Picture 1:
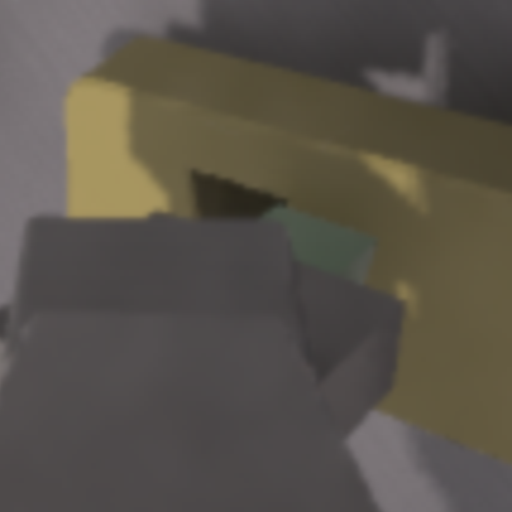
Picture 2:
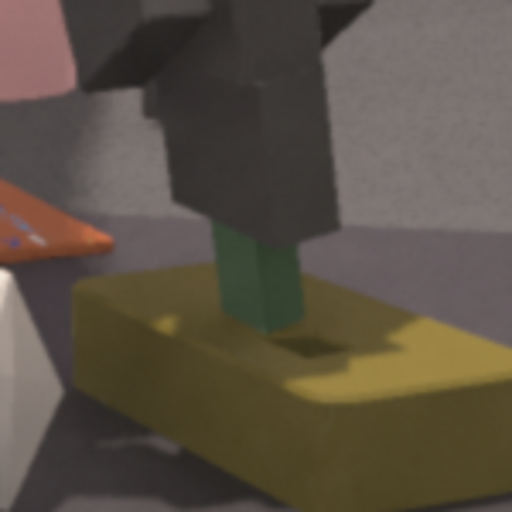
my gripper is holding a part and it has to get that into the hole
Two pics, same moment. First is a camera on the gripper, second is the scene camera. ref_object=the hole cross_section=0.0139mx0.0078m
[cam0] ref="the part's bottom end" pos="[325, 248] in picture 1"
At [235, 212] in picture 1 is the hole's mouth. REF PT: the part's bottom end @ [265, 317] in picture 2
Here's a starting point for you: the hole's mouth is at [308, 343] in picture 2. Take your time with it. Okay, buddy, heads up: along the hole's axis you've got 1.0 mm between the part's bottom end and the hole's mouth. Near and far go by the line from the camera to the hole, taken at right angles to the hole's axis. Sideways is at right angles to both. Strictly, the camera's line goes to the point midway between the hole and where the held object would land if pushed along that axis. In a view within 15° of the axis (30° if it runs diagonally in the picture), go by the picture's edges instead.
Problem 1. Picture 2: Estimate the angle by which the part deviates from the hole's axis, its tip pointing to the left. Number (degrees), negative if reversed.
-7
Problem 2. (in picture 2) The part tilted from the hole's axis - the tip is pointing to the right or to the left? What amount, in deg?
right, 7°
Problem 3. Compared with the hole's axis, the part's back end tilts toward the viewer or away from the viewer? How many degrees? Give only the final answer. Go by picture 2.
toward, 7°
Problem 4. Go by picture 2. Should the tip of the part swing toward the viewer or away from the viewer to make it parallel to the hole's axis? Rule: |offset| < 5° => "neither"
toward
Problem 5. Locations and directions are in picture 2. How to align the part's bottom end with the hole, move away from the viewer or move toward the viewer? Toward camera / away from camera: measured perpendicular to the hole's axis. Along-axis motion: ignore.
toward
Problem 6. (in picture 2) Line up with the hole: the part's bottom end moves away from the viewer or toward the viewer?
toward
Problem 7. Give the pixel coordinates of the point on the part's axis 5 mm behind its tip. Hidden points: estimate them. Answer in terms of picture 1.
[308, 261]
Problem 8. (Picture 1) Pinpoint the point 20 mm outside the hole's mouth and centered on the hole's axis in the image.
[160, 291]
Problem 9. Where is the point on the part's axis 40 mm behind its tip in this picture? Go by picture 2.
[233, 45]
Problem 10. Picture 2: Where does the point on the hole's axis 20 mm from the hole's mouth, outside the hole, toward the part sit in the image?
[310, 201]
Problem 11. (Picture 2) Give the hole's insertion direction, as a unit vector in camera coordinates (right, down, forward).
[0.03, 0.95, 0.32]
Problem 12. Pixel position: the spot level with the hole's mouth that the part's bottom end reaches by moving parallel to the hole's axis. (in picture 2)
[265, 324]
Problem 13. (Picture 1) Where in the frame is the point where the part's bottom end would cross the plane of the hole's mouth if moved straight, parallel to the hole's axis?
[328, 244]
